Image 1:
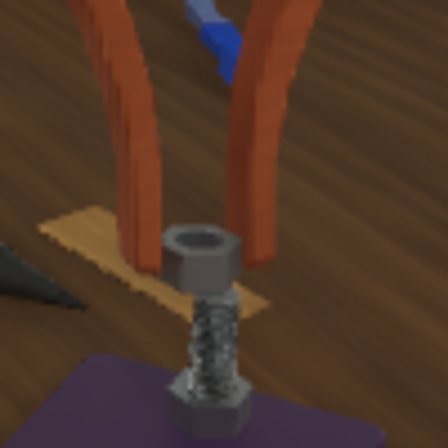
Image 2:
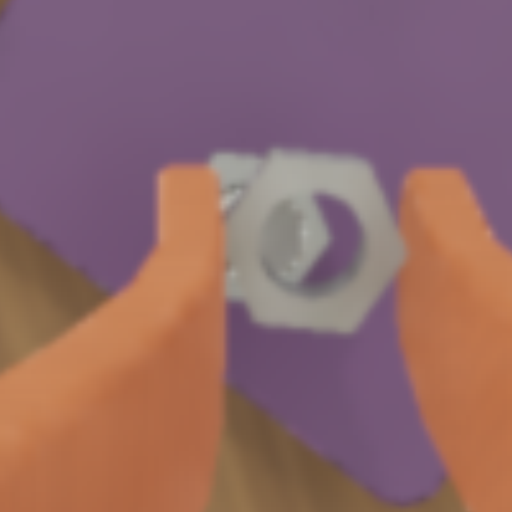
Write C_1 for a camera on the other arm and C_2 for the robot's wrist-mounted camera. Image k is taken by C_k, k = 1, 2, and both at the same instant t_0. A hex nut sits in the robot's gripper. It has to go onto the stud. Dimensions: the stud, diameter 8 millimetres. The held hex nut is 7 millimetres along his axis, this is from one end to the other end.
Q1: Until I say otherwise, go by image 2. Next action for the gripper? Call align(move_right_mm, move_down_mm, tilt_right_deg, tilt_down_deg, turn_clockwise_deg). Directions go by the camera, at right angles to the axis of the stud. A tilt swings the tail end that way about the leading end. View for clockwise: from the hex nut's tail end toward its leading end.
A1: align(-3.8, 0.2, 2, -6, 0)
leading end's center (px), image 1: (197, 278)
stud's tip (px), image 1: (217, 293)
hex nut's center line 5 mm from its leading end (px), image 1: (198, 250)
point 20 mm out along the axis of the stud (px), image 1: (225, 184)
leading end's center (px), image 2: (308, 233)
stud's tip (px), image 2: (258, 234)
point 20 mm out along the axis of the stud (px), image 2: (272, 243)
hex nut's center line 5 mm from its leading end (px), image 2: (311, 241)
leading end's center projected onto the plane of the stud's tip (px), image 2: (305, 231)
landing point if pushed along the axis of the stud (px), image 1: (195, 295)
